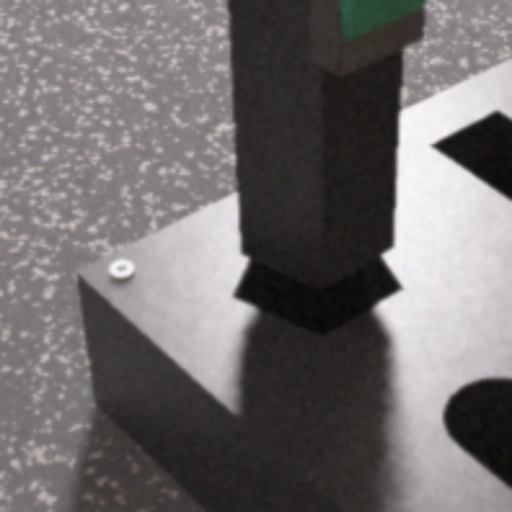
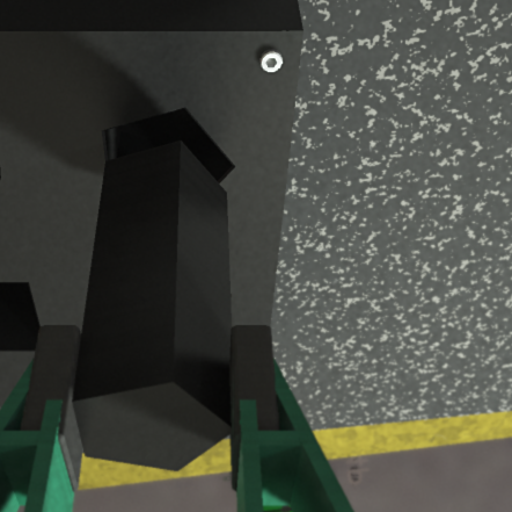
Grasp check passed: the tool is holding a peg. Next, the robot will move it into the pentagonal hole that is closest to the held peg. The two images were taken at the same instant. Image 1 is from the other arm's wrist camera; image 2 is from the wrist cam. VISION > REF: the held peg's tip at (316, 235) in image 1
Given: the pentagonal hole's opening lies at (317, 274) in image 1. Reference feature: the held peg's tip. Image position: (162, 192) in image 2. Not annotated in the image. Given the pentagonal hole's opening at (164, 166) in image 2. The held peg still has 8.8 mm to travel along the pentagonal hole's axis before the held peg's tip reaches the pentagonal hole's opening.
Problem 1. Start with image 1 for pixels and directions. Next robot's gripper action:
It's lined up and straight, so slide it straight in.
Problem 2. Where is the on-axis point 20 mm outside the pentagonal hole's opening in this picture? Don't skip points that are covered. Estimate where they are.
(316, 181)
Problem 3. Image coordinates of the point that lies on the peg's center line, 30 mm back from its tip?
(316, 84)
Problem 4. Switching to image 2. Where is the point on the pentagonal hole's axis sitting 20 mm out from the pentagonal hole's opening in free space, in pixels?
(160, 230)
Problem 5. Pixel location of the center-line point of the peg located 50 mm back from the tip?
(150, 393)
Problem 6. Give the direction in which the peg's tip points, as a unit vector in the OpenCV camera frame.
[0.00, -0.76, 0.65]
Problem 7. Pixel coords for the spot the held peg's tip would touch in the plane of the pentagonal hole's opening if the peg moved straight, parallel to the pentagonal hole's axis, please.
(163, 165)
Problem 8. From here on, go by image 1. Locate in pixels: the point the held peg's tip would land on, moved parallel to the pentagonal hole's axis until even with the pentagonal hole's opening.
(316, 275)
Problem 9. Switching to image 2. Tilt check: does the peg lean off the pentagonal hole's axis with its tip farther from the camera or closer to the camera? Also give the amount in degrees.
0 degrees
